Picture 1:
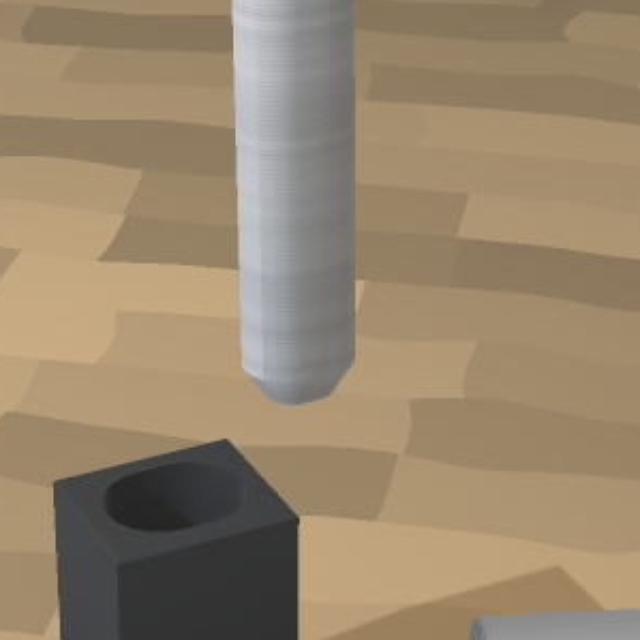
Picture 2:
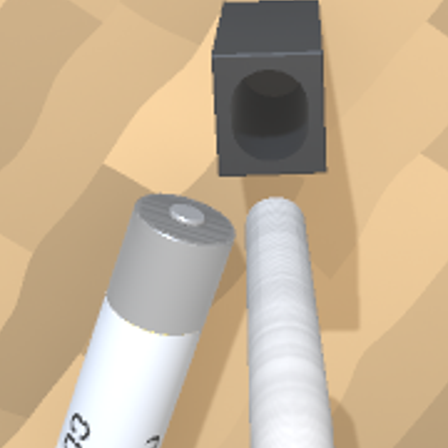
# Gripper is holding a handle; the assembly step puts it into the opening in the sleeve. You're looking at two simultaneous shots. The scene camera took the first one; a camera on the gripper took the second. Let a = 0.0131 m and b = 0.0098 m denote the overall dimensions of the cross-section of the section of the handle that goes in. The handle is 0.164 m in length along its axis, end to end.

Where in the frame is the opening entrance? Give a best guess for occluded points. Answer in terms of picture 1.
(174, 496)
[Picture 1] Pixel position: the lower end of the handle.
(299, 391)
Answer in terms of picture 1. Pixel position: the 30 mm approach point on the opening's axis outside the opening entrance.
(169, 259)
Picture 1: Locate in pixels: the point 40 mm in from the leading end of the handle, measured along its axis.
(294, 56)
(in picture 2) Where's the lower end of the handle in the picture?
(274, 224)
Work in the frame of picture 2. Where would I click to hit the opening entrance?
(269, 115)
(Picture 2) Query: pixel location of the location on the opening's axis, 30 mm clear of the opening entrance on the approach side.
(266, 183)
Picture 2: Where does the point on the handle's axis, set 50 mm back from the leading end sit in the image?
(287, 386)
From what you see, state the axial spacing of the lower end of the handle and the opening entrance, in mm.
9.6 mm
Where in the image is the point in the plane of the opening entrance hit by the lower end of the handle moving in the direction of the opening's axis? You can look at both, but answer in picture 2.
(275, 201)
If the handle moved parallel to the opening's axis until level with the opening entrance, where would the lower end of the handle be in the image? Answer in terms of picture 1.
(298, 463)
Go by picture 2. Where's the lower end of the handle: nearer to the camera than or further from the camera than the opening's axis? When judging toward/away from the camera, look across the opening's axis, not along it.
Further
